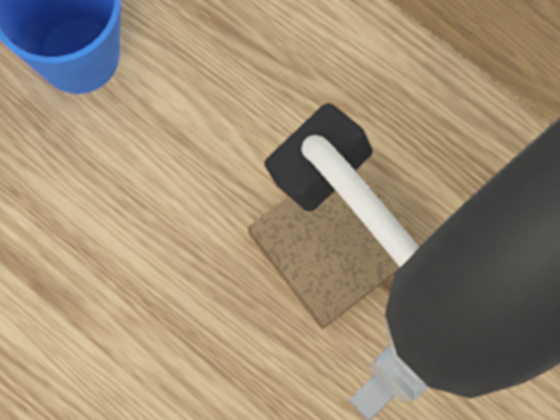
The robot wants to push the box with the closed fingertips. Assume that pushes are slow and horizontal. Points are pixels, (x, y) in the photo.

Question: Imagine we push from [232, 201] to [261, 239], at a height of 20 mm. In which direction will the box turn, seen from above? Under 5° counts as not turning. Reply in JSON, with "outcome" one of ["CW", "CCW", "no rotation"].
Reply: {"outcome": "CCW"}
